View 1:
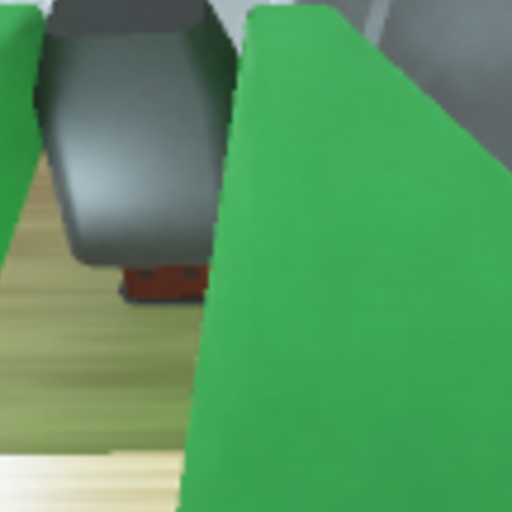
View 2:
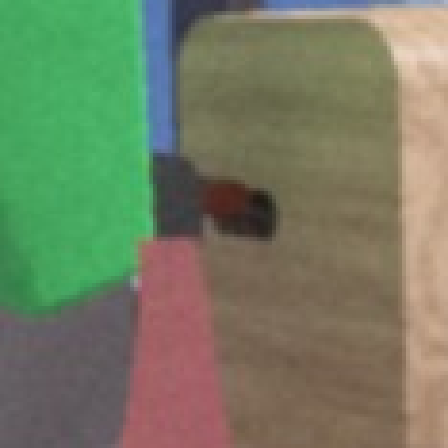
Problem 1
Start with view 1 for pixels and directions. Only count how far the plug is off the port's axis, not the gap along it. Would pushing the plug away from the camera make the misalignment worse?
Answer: No
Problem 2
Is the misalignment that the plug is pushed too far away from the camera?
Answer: No
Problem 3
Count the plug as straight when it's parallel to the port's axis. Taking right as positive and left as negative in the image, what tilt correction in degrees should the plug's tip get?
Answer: -4°
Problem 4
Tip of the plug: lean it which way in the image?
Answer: Left
